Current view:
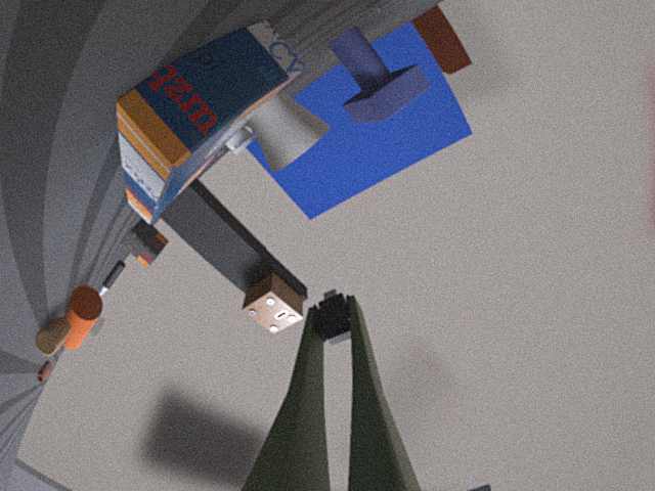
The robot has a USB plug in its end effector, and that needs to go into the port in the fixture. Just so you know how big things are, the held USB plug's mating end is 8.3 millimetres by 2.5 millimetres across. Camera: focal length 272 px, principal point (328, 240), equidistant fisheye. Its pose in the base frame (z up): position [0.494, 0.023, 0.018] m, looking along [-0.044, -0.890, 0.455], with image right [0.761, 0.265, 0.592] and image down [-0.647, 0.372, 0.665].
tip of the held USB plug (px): (329, 292)
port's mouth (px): (281, 314)
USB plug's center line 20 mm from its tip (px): (336, 317)
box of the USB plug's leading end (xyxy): [323, 288, 336, 295]
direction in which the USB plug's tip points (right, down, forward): [-0.17, -0.53, 0.83]
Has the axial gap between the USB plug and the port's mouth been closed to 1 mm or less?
no
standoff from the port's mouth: 11 mm
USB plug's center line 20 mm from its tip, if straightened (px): (332, 316)
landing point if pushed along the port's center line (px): (328, 280)
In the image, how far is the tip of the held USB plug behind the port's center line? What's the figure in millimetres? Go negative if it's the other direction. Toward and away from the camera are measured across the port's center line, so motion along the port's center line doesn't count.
-31
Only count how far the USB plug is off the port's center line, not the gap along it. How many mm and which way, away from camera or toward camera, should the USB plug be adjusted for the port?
31 mm away from the camera.
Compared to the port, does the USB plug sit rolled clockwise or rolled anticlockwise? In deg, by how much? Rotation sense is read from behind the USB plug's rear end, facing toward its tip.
Hard to tell from this view: somewhere between 32.0° clockwise and 2.0° clockwise. I'd look again from closer, or from another side.
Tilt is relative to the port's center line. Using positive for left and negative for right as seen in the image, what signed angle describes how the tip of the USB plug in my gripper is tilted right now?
5.4°
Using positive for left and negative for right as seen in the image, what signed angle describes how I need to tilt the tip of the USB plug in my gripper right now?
-5.4°
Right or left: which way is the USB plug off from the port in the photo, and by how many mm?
Right, 31 mm
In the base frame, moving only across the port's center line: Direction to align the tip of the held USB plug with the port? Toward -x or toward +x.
-x
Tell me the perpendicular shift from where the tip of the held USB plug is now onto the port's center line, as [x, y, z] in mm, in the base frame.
[-42.3, -10.5, 4.8]
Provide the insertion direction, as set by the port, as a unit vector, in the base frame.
[0.24, -0.97, 0.00]
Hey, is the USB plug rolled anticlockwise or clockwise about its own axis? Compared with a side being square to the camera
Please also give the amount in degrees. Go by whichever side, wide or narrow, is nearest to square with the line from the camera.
Hard to tell from this view: probably between 3.0° clockwise and 27.0° anticlockwise. A closer look or another angle would help.
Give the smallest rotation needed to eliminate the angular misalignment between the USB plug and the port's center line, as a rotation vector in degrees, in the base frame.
[-4, -1, 4]
